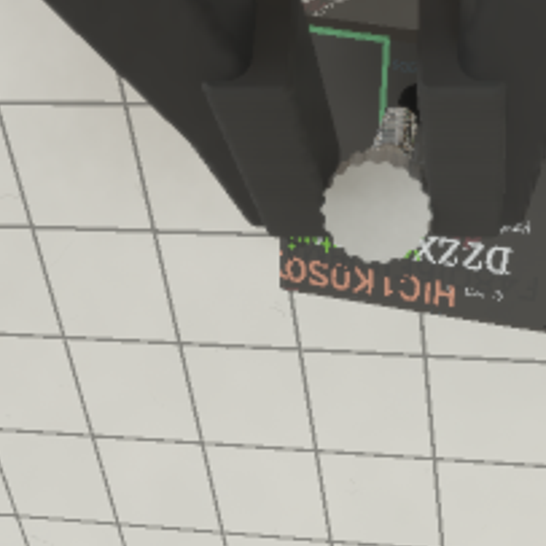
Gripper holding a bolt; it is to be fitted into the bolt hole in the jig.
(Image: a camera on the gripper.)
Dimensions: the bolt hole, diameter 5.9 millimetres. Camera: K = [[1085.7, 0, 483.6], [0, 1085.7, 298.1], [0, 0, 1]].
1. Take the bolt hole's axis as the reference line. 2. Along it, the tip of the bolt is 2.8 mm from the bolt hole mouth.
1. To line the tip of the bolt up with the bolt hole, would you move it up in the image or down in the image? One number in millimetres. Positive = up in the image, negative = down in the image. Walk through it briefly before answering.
Tip at (399, 123), bolt hole at (419, 104)
Gap along the axis ≈ 2.8 mm
Pushed straight in, it lands at (403, 117)
Its miss has a component of 14.0 px down in the image
Scale that way ≈ 6.98 px/mm
Offset = 14.0 / 6.98 = 2.0 mm
So: 2.0
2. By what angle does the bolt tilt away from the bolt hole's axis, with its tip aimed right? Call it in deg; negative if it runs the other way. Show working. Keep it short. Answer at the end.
Tip at (399, 123)
30 mm back along its center line: (380, 197)
If it were straight, that would be at (339, 196)
The difference has a component of 40.1 px right
At about 8.57 px/mm, that's 40.1 / 8.57 = 4.7 mm
Its rear end leans asin(4.7 / 30) = 9° that way, so its tip points left
So: -9
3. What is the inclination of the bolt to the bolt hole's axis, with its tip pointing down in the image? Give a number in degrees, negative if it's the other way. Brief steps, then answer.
Tip at (399, 123)
30 mm back along its center line: (380, 197)
If it were straight, that would be at (339, 196)
The difference has a component of 0.2 px up in the image
At about 8.32 px/mm, that's 0.2 / 8.32 = 0.0 mm
Its rear end leans asin(0.0 / 30) = 0° that way
So: 0
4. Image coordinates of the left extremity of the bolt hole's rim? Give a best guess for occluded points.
(398, 103)
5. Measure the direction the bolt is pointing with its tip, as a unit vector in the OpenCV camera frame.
[0.00, -0.43, 0.90]
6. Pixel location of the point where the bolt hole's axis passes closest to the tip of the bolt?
(414, 110)
